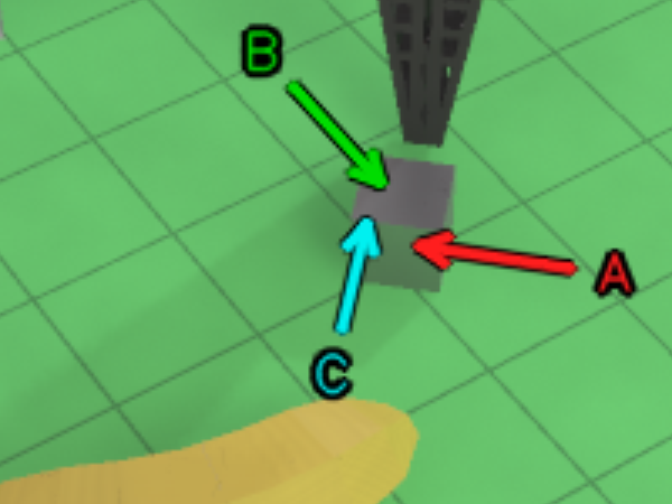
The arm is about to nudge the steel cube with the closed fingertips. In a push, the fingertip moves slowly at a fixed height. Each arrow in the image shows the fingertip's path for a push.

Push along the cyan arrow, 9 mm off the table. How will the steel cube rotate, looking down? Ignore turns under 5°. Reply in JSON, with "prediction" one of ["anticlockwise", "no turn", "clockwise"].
{"prediction": "clockwise"}
